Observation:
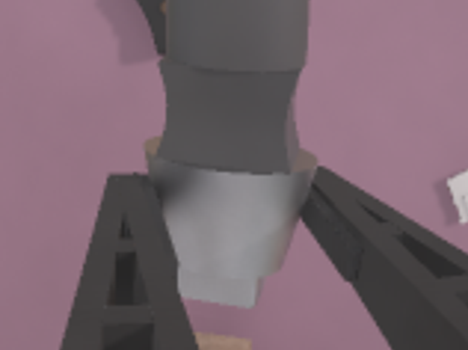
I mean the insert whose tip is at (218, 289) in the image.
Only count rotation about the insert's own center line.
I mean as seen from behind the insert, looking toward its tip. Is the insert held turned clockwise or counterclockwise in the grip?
Clockwise

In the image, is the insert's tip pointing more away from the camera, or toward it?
Away
